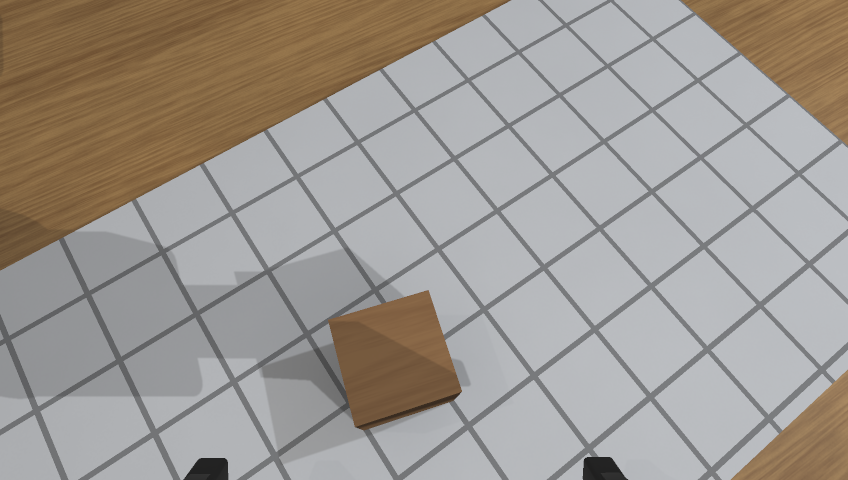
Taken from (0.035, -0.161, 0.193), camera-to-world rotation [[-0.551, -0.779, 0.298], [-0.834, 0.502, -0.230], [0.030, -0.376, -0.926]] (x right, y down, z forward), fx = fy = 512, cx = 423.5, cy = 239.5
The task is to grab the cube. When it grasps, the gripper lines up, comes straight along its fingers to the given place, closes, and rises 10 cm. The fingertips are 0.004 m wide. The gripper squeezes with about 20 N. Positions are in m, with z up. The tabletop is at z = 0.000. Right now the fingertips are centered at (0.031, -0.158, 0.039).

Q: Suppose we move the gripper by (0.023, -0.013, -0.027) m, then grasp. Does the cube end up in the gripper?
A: Yes

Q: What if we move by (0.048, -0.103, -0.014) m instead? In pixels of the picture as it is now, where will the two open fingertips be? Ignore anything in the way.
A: (440, 182) and (698, 185)

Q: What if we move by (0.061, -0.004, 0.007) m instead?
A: (142, 273) and (468, 276)
